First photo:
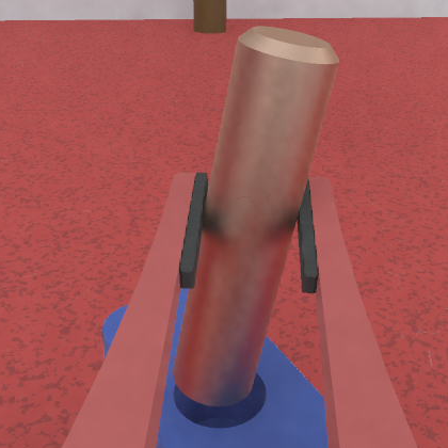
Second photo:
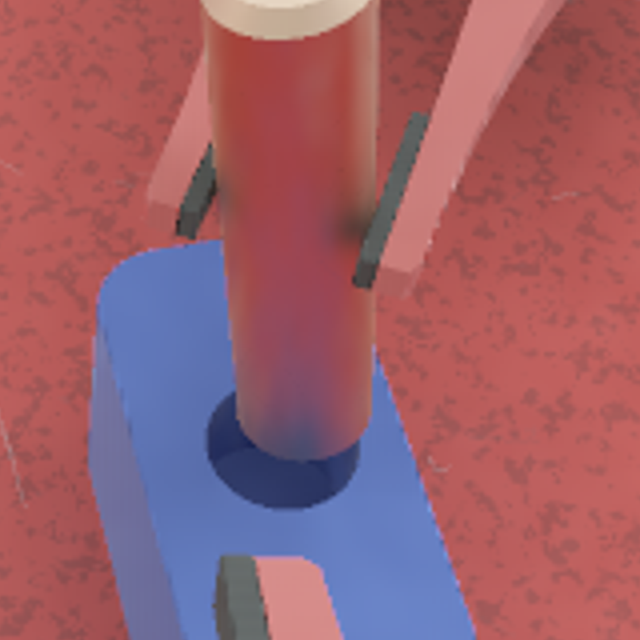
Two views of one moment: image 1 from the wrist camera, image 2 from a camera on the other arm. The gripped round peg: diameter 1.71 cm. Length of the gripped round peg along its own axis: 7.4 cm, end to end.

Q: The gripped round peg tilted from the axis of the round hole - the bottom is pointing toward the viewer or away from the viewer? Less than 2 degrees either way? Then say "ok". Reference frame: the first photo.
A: ok

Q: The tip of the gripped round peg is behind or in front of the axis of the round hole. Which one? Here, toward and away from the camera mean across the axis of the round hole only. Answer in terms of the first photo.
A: in front

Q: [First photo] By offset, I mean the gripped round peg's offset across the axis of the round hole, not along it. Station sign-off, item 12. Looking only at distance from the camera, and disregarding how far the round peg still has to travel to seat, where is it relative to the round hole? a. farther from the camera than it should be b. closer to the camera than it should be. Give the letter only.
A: b

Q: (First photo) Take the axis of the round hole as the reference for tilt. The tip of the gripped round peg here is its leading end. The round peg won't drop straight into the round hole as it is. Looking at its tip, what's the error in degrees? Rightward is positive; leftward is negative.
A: -10°
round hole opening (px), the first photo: (220, 391)
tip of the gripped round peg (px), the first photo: (211, 382)
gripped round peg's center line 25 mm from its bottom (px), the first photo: (233, 285)
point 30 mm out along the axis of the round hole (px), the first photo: (221, 274)
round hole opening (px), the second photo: (282, 443)
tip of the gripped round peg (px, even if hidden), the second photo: (304, 415)
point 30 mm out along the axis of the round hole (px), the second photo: (316, 309)
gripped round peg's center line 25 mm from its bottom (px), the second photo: (300, 292)
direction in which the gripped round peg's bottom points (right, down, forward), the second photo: [0.19, 0.53, 0.83]
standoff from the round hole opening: 4.5 mm
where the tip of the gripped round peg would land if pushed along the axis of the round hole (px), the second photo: (299, 433)
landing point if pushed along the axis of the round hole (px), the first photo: (211, 398)
